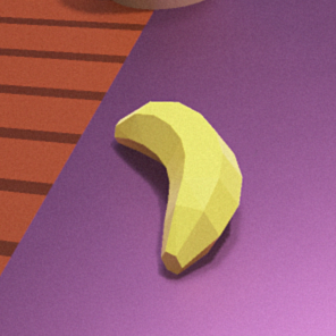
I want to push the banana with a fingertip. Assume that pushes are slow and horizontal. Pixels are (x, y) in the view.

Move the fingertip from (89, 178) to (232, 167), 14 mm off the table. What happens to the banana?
It slides, and turns counterclockwise by about 25° (seen from above).
